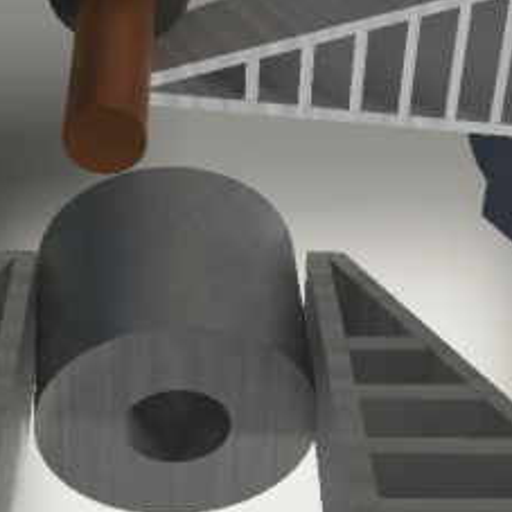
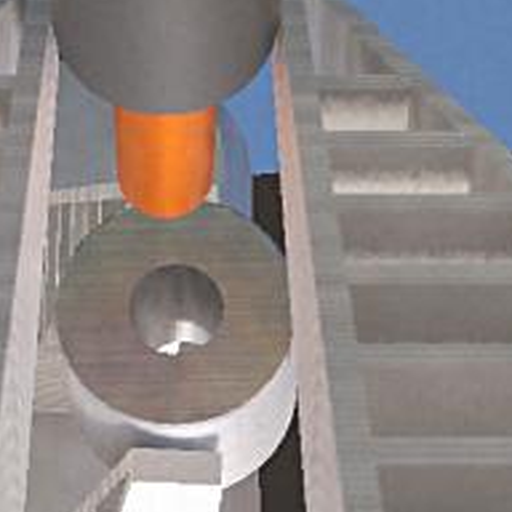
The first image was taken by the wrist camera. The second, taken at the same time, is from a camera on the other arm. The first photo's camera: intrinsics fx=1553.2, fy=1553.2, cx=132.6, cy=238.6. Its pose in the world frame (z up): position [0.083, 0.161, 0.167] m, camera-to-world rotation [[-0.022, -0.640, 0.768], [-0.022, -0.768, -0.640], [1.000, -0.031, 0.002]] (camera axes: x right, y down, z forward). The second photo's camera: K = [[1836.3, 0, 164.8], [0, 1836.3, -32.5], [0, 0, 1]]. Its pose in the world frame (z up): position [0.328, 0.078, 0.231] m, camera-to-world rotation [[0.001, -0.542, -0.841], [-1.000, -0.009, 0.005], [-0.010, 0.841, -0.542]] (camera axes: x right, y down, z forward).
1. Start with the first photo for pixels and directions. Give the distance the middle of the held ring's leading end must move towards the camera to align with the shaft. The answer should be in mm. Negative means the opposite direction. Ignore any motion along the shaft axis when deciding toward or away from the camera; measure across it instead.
+0.6
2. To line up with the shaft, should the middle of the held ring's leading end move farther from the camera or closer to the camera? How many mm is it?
Closer, 0.6 mm
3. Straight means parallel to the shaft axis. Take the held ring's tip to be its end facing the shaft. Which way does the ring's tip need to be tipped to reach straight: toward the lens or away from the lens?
Away from the lens, by 2°.
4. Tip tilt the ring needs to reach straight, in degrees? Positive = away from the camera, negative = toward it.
+2°
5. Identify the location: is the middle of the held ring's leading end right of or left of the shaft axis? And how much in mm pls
Right, 5.9 mm
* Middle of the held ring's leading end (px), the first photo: (165, 262)
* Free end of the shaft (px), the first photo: (104, 140)
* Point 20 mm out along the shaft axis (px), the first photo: (91, 288)
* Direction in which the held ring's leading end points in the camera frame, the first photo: [-0.03, -0.67, 0.74]
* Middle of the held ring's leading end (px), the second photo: (176, 307)
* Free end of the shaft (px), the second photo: (165, 172)
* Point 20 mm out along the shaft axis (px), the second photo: (165, 260)
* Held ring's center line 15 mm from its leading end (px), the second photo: (182, 371)
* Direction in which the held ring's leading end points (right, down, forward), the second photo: [-0.04, -0.55, -0.84]
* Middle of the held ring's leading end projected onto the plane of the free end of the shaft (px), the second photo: (177, 241)
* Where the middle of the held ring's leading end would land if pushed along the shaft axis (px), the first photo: (169, 149)
